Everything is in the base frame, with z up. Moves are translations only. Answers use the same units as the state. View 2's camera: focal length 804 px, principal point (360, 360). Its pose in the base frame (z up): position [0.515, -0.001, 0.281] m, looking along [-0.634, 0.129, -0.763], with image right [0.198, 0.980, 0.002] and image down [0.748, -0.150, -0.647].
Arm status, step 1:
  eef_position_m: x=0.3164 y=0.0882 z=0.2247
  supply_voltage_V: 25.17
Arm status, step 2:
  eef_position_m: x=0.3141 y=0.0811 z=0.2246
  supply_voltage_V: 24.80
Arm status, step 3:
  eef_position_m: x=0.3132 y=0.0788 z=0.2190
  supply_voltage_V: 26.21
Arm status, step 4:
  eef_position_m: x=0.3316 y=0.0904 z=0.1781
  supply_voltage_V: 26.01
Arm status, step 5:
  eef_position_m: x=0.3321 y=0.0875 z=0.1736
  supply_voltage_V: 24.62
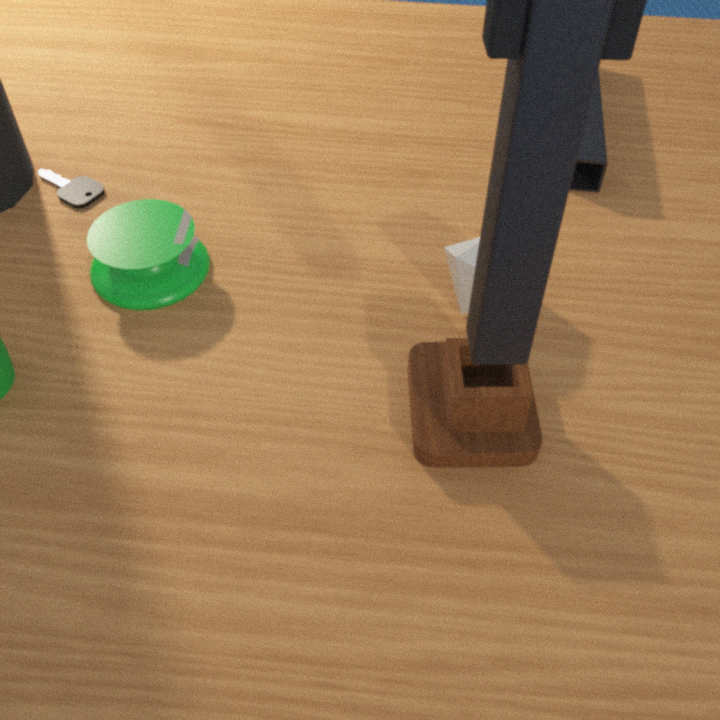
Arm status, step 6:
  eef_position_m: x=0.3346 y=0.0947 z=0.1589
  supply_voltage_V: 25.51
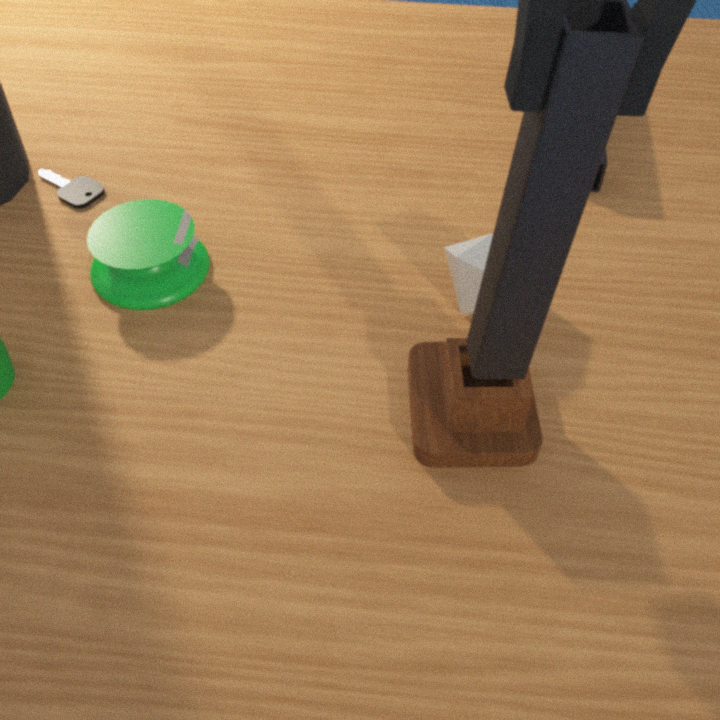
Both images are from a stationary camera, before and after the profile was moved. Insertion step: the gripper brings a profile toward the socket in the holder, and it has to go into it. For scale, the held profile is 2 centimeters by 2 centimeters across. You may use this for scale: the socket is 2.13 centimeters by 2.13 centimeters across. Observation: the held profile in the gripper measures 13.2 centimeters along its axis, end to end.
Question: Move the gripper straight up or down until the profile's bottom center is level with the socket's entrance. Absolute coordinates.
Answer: x=0.3346 y=0.0947 z=0.1469
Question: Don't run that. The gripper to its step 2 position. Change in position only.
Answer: x=-0.0205 y=-0.0136 z=0.0657
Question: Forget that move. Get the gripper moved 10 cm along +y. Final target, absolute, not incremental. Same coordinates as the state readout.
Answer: x=0.3346 y=0.1947 z=0.1589
